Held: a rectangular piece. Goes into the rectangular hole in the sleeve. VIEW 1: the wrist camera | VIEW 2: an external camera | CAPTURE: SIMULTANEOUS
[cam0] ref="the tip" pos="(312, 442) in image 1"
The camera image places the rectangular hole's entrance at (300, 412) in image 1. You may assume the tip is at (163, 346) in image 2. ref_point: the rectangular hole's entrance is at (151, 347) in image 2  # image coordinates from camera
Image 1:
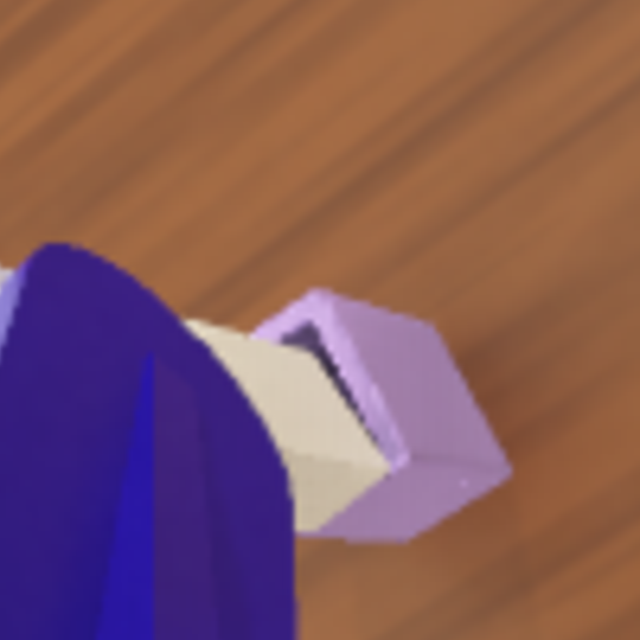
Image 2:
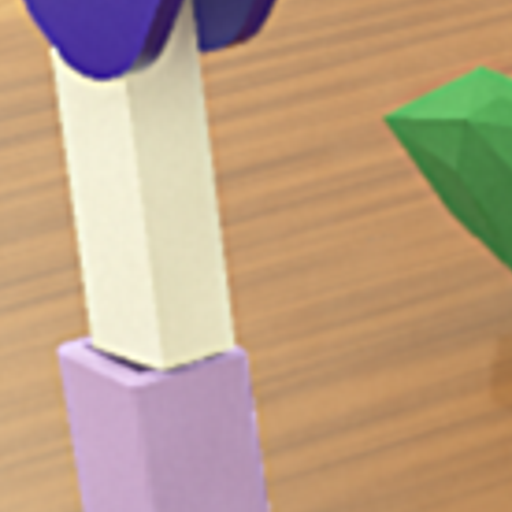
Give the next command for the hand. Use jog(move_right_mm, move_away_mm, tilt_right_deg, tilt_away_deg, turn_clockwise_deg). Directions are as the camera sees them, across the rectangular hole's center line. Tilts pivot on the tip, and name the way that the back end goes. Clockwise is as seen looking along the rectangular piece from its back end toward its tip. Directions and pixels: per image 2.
jog(-1.0, 2.1, -1, 0, 7)
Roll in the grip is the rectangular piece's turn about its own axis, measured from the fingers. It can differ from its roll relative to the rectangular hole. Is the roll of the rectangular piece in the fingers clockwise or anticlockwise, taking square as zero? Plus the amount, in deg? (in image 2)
0 degrees
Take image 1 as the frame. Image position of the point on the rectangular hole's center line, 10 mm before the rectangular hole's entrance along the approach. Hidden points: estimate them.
(228, 398)
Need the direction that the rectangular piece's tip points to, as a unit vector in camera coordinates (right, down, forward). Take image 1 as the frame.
[0.45, 0.07, 0.89]
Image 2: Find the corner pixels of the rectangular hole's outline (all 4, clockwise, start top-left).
(82, 344), (161, 322), (220, 349), (140, 372)
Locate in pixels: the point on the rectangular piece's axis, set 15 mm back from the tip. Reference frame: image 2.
(139, 161)
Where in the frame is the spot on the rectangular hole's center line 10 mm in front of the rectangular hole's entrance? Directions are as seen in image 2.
(132, 225)
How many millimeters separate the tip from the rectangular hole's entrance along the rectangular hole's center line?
0.6 mm
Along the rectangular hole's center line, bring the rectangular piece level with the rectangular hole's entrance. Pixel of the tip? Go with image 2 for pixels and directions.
(164, 353)
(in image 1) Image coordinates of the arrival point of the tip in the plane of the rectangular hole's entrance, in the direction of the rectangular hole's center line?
(316, 442)
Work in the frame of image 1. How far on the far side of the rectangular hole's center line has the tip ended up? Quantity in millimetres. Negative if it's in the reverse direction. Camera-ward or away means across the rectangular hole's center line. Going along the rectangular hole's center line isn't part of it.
-1.5
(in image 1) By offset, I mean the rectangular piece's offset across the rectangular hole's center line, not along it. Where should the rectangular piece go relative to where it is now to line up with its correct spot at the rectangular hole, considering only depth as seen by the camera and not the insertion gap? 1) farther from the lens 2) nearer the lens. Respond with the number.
1
